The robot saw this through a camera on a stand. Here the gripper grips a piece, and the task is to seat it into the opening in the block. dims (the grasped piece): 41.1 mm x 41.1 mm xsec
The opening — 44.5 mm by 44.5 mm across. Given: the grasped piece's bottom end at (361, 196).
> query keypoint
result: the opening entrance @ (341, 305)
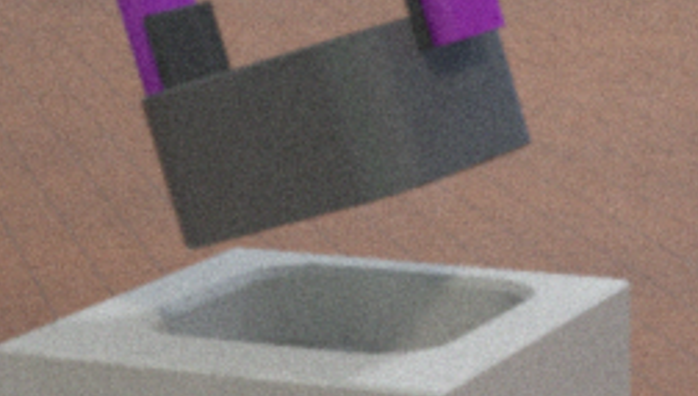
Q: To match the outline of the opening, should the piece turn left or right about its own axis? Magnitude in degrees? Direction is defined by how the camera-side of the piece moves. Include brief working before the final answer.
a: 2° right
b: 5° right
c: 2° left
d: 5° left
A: Across its lower end, its midline runs from (249, 226) to (479, 165)
Matched to the opening, that would run from (243, 229) to (485, 162)
So it's rolled about 5° left
Answer: b
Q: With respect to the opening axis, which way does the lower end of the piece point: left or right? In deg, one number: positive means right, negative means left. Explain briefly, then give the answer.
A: Lower end at (361, 196)
20 mm back along its center line: (319, 60)
If it were straight, that would be at (357, 56)
The difference has a component of 37.9 px left
At about 7.15 px/mm, that's 37.9 / 7.15 = 5.3 mm
Its upper end leans asin(5.3 / 20) = 15° that way, so its lower end points right
Answer: 15
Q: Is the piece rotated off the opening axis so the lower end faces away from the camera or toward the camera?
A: toward
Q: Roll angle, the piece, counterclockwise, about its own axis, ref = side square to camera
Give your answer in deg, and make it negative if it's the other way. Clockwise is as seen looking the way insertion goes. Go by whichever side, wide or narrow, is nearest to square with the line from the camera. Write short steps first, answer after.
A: Across its lower end, its midline runs from (249, 226) to (479, 165)
Square to the camera, that would run from (224, 238) to (497, 155)
So it's rolled about 34° clockwise
Answer: -34
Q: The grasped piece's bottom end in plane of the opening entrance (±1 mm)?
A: no
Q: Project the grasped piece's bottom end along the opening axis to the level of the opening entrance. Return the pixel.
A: (363, 304)
